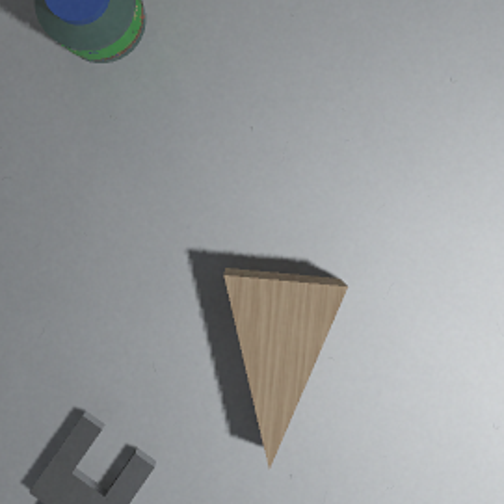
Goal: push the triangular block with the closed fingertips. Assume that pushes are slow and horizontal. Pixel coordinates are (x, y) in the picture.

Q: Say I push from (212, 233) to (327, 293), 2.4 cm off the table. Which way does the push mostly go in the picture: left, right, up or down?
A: right

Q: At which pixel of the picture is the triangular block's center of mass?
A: (279, 337)

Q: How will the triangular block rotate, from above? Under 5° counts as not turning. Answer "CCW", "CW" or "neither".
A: CW
